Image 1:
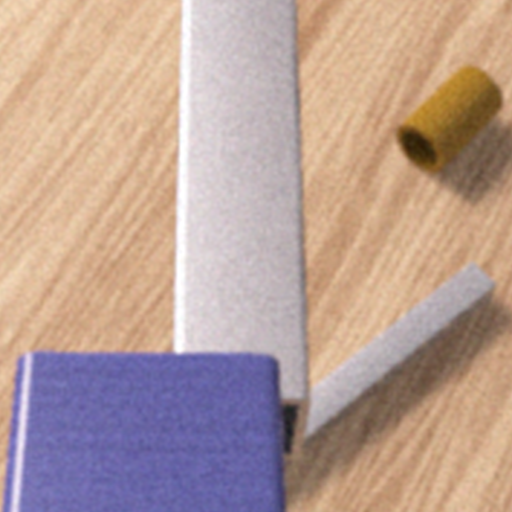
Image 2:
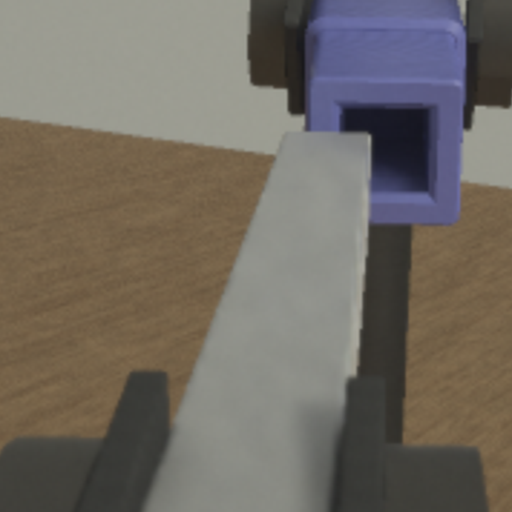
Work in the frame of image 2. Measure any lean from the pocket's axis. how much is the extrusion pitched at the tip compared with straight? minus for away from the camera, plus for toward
-7°
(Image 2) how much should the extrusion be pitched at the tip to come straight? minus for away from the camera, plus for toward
+7°
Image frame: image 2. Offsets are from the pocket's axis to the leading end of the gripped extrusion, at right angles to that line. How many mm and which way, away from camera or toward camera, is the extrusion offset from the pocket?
2.6 mm away from the camera.
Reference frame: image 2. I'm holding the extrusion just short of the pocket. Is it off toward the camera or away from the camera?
It's off away from the camera.
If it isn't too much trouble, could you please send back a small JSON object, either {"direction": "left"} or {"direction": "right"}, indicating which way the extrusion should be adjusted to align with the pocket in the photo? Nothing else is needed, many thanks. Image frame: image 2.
{"direction": "right"}
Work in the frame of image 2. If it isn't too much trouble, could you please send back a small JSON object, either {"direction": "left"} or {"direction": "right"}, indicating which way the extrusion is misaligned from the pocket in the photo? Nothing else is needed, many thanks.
{"direction": "left"}
